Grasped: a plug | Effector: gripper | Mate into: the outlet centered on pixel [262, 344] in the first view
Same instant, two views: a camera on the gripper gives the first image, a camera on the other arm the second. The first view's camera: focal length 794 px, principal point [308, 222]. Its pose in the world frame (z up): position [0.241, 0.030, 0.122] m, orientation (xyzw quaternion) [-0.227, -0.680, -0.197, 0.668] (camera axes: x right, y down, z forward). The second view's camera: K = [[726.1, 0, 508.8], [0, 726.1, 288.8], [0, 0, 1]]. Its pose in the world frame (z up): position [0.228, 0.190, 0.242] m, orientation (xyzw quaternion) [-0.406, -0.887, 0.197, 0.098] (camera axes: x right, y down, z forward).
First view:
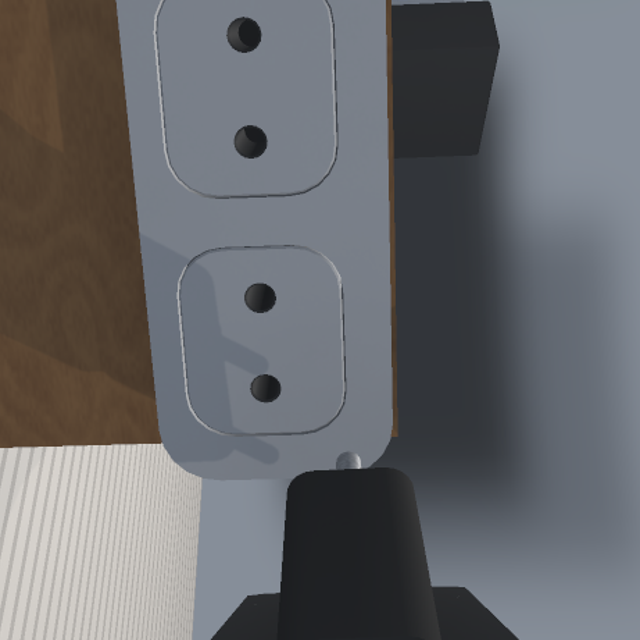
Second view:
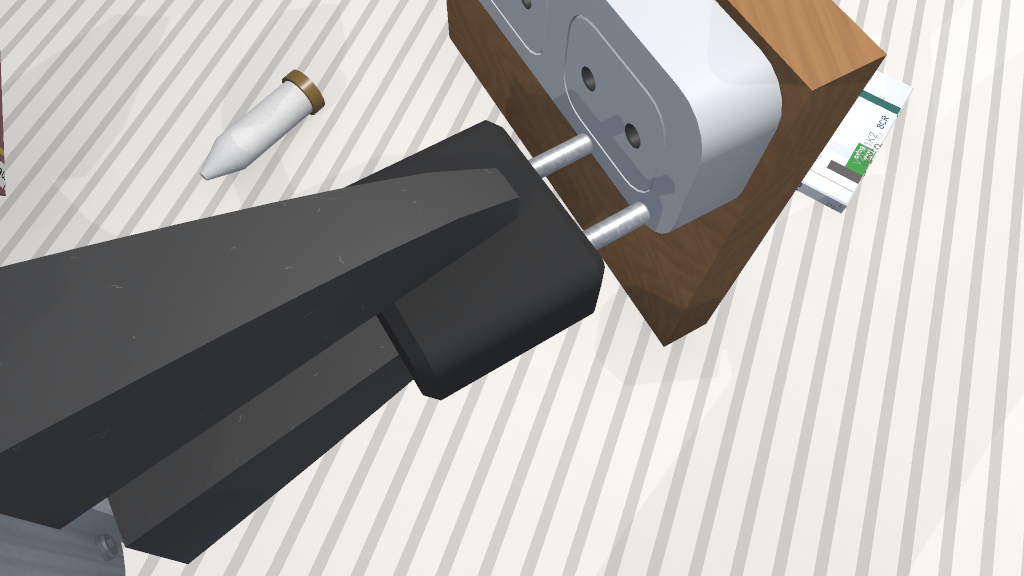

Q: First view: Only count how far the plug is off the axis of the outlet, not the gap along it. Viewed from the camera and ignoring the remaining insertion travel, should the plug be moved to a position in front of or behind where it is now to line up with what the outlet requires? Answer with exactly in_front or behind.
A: in_front
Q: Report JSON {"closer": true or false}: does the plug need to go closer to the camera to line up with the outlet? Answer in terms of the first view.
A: {"closer": true}
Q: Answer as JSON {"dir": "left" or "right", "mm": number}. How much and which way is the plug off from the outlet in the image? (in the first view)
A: {"dir": "right", "mm": 17.9}
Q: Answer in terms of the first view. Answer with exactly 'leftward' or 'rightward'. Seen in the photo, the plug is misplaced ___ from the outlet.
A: rightward
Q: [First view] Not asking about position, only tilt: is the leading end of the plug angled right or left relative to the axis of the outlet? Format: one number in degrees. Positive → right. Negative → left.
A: 0
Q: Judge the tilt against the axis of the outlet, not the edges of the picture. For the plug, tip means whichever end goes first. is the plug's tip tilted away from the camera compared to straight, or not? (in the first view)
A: no
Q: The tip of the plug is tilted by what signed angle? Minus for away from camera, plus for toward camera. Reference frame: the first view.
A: +2°
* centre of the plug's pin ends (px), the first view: [350, 506]
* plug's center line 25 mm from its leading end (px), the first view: [356, 610]
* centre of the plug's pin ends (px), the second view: [615, 175]
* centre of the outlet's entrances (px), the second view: [610, 106]
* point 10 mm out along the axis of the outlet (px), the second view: [573, 123]
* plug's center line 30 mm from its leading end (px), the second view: [483, 245]
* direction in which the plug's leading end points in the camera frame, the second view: [0.85, -0.47, 0.24]
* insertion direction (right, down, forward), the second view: [0.87, -0.44, 0.22]
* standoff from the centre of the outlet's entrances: 17.2 mm
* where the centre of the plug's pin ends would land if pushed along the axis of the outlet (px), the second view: [687, 141]
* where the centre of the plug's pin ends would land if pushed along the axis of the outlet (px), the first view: [348, 455]
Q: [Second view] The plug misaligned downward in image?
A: Yes
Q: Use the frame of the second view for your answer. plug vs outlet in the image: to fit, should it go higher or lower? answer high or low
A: high
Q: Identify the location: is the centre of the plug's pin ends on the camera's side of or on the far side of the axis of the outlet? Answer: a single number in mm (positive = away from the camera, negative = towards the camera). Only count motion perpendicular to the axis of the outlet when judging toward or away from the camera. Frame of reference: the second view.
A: -26.1
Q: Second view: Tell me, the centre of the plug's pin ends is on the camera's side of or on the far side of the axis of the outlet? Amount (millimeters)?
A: camera's side, 26.1 mm
